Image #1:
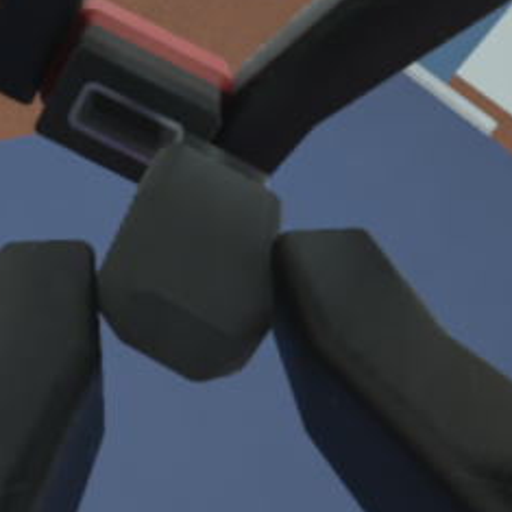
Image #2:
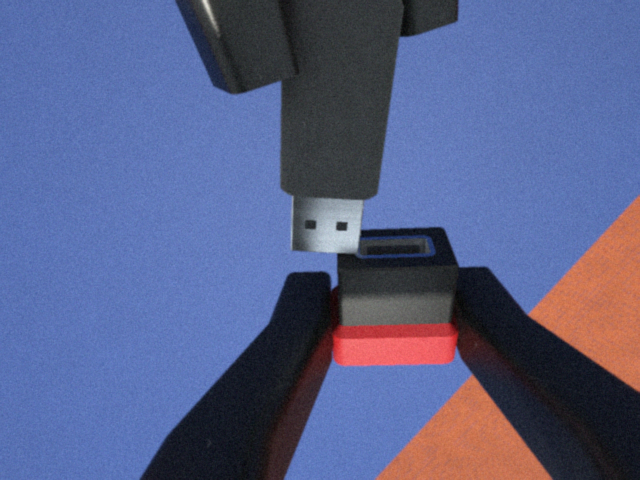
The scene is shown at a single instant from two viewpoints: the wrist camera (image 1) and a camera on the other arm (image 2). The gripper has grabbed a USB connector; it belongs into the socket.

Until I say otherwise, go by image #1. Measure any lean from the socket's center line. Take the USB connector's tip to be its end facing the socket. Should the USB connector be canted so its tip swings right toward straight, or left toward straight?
Left
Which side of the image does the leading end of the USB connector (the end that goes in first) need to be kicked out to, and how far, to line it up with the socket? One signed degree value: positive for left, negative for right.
6°
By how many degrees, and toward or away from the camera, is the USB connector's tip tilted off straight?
2 degrees, away from the camera.
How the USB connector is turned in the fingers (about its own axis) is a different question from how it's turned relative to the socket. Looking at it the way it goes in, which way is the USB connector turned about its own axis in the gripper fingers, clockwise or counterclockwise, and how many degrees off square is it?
29° clockwise
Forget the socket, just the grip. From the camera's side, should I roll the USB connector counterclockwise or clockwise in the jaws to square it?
counterclockwise
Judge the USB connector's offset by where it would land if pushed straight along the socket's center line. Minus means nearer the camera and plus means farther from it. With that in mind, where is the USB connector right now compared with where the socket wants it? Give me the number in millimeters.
+4 mm
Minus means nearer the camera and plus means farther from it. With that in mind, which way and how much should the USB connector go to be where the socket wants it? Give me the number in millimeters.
-4 mm
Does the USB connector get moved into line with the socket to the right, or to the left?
left
